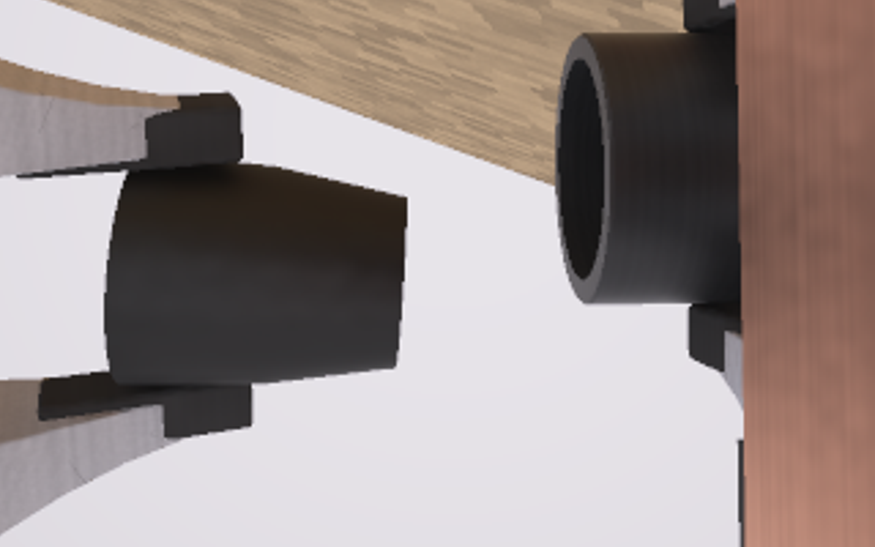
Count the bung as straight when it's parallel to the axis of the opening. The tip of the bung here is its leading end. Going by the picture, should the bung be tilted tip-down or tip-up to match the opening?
tip-up
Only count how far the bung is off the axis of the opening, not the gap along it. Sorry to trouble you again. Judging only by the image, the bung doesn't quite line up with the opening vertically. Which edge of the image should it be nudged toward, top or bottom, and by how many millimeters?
Top, 14.6 mm
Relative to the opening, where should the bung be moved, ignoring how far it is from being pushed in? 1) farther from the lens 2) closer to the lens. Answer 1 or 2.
2
